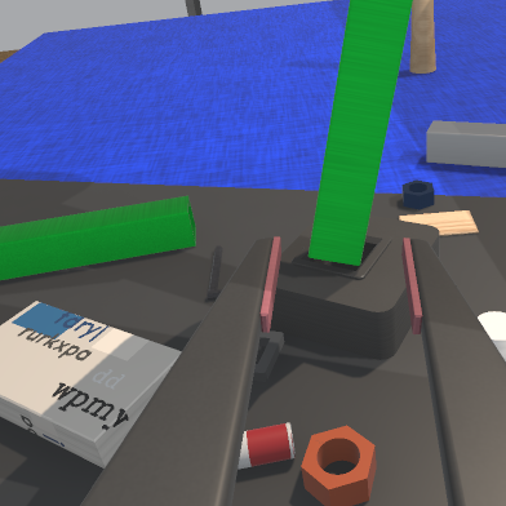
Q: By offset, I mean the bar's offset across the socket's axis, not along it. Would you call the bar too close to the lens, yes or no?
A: Yes

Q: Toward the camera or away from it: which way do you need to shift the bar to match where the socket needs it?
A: Away

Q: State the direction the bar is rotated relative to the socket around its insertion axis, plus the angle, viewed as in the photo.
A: counterclockwise, 24°

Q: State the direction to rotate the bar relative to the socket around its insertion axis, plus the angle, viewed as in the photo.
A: clockwise, 24°

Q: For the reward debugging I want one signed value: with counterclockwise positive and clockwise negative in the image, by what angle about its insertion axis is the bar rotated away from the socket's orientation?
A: 24°

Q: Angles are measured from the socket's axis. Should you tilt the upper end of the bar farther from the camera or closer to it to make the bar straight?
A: closer

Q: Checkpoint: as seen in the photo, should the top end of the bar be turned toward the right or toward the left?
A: left

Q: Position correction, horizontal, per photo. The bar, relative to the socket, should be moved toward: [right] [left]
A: Right
